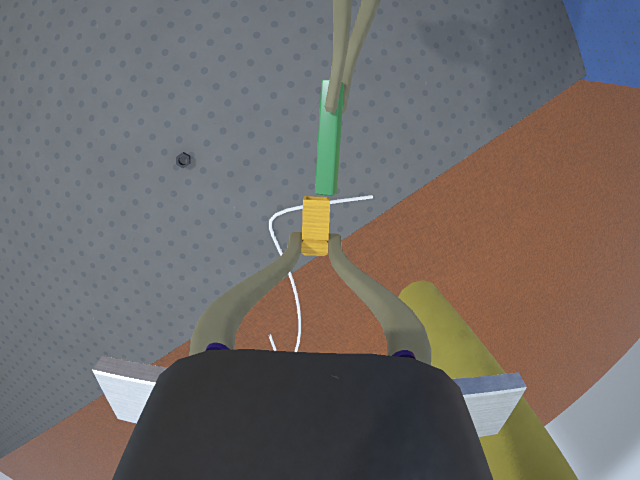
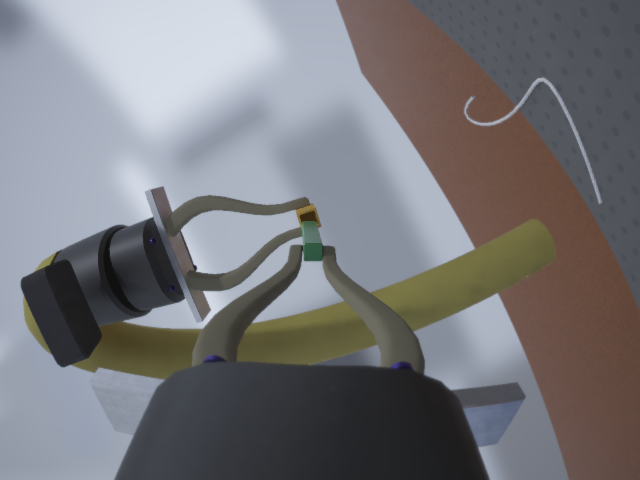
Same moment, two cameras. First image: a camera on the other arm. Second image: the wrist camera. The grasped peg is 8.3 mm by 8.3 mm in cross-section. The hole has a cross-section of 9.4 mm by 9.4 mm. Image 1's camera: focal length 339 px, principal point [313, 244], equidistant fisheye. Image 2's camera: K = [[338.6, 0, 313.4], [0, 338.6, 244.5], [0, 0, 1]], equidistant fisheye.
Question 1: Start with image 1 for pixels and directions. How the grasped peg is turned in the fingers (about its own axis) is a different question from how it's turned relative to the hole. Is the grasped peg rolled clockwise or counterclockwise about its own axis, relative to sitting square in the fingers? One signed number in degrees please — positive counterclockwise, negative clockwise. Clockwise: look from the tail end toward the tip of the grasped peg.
+2
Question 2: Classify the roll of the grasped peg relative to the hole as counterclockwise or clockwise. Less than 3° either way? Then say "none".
Clockwise
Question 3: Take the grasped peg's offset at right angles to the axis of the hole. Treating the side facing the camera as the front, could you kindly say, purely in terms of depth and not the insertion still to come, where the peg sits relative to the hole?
In front of it
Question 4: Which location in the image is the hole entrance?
[316, 198]
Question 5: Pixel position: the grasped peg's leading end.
[325, 193]
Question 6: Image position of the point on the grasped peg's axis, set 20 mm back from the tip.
[328, 149]
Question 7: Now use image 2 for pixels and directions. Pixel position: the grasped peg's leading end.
[309, 228]
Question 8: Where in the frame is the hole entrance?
[309, 220]
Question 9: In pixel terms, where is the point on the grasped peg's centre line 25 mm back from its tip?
[310, 238]
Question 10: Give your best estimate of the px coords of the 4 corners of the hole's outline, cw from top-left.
[298, 215], [314, 210], [319, 225], [303, 230]
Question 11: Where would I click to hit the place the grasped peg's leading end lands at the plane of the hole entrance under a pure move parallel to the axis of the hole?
[309, 227]
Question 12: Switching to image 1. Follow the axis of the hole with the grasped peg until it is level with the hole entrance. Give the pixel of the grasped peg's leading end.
[325, 199]
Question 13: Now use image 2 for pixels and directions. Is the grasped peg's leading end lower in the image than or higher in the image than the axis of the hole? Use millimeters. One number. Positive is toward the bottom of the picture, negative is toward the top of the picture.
+4
